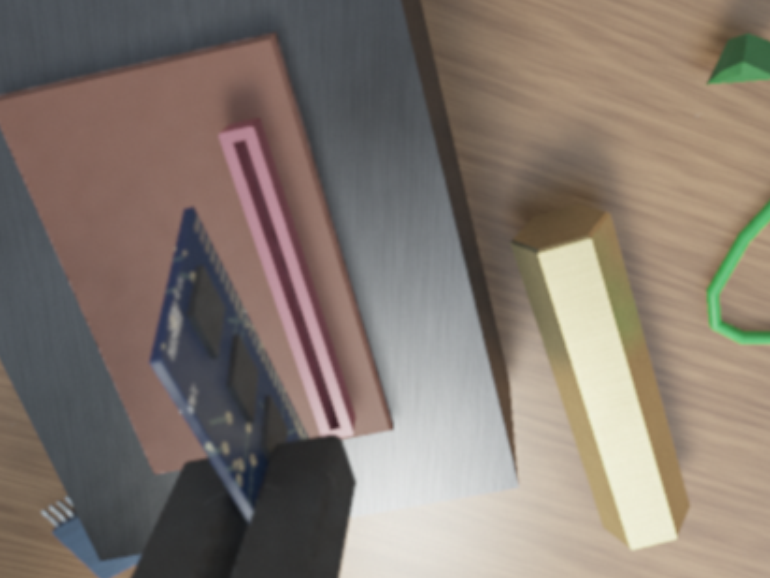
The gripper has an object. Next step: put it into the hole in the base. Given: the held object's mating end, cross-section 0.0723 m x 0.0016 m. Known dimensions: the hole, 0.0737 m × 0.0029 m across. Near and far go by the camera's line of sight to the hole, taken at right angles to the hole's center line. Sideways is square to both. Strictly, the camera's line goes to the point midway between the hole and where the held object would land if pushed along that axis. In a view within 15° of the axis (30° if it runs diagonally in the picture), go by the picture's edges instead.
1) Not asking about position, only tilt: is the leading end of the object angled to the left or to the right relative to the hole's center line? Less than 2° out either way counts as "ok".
left

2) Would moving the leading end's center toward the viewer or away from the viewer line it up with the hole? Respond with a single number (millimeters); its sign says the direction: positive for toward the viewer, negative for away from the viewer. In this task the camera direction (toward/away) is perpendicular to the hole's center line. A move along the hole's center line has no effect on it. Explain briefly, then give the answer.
Leading end at (272, 371), hole at (290, 295)
Gap along the axis ≈ 45.9 mm
Pushed straight in, it lands at (314, 262)
Its miss has a component of 39.8 px toward the viewer
Scale that way ≈ 4.01 px/mm
Offset = 39.8 / 4.01 = 9.9 mm
Final answer: -9.9

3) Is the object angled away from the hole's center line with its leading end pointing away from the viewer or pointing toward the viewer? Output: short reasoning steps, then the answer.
Leading end at (272, 371)
20 mm back along its center line: (265, 462)
If it were straight, that would be at (245, 440)
The difference has a component of 18.3 px away from the viewer
At about 5.3 px/mm, that's 18.3 / 5.3 = 3.5 mm
Its tail end leans asin(3.5 / 20) = 10° that way, so its leading end points toward the viewer
Final answer: toward
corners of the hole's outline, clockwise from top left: (232, 143), (246, 140), (341, 427), (329, 430)
